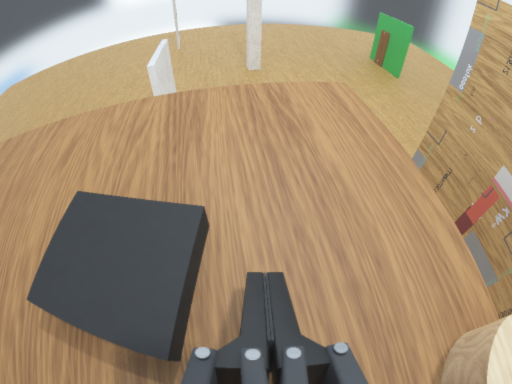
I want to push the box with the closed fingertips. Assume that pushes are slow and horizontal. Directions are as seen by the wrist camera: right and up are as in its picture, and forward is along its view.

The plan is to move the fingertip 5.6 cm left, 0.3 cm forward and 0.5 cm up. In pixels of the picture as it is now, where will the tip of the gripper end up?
(158, 274)

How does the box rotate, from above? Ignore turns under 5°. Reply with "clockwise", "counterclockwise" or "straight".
straight
